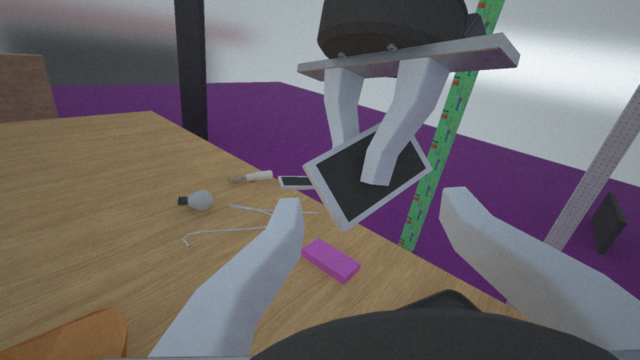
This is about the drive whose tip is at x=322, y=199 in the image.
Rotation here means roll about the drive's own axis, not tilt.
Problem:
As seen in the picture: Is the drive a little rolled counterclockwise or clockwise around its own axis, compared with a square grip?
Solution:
counterclockwise
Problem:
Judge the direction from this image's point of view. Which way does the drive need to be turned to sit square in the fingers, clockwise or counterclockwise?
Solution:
clockwise
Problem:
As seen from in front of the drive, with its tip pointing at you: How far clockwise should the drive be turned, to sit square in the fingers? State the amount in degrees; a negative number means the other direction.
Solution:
29
